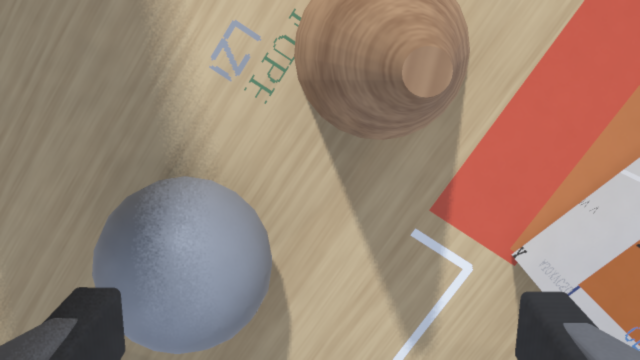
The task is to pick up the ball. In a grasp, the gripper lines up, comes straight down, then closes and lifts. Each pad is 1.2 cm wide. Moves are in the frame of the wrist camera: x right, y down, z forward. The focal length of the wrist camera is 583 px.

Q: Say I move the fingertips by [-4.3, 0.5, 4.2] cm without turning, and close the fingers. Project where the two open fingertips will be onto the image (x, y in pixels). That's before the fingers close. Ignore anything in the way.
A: [18, 303] and [309, 306]

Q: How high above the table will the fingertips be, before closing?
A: 5.0 cm

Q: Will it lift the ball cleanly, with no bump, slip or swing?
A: No.
